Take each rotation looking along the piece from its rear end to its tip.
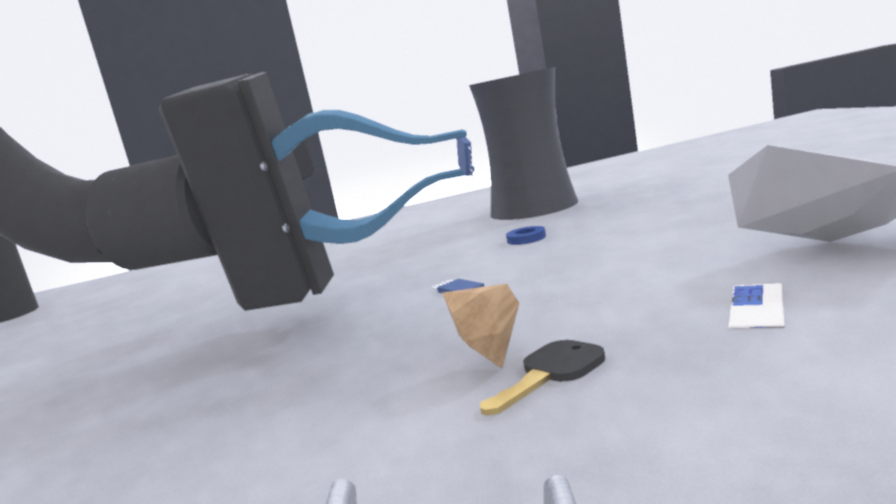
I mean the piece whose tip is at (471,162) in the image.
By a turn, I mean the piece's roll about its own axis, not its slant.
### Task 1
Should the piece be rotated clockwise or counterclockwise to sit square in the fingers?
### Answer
Clockwise
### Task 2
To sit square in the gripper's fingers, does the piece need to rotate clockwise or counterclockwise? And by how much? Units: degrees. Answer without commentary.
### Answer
Clockwise, 9.7°
